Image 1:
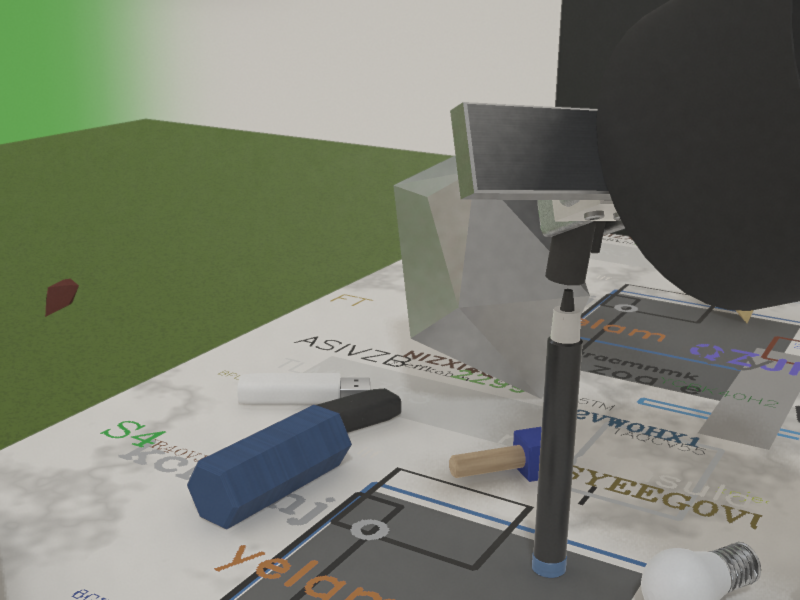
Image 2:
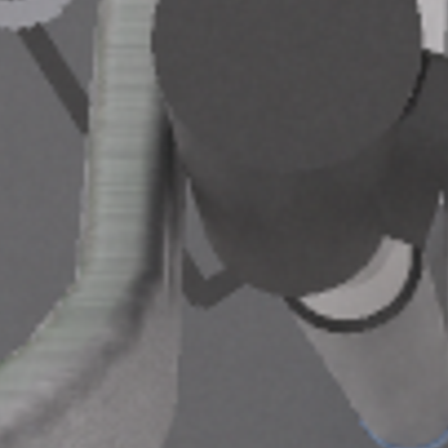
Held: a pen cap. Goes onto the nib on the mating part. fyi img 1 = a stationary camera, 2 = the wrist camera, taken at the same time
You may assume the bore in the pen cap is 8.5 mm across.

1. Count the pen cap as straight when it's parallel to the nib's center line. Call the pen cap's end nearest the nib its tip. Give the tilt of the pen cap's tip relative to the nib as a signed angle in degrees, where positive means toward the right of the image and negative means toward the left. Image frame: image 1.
-6°
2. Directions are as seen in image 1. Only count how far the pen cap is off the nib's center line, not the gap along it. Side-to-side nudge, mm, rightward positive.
1.2 mm
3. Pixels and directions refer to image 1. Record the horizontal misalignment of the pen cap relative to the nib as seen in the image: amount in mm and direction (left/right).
1.2 mm left
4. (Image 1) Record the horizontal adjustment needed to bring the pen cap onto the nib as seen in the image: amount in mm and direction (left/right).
1.2 mm right
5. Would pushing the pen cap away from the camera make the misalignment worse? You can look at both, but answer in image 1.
No
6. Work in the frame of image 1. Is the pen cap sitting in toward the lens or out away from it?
in
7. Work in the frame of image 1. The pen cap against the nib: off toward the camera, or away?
toward the camera
